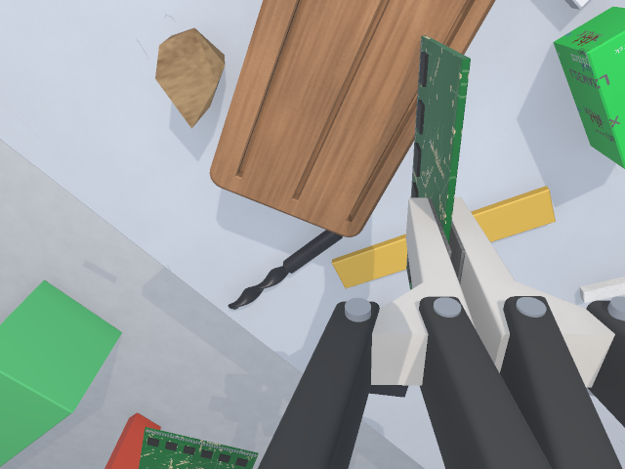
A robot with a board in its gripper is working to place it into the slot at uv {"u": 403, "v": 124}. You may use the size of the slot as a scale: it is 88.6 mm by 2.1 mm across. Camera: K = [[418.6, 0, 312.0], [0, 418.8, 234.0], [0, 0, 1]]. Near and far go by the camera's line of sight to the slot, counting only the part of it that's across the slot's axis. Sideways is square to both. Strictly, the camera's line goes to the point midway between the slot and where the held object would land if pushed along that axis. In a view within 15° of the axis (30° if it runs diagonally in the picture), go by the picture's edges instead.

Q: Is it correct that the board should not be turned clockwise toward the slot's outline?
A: No
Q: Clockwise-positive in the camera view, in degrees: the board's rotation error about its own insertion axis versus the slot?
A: -26°
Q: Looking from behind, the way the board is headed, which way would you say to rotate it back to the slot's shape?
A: Clockwise.
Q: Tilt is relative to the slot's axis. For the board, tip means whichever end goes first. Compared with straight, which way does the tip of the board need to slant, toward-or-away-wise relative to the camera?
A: Toward the camera
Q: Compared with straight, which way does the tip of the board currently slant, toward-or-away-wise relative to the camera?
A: Away from the camera
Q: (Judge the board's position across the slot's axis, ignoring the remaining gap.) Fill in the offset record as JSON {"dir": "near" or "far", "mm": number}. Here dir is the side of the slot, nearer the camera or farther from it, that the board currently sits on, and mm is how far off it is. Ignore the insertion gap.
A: {"dir": "far", "mm": 15.7}
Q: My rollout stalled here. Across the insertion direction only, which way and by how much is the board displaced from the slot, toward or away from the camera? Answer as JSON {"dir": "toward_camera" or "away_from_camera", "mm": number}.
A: {"dir": "away_from_camera", "mm": 15.7}
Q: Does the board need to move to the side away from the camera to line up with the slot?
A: No
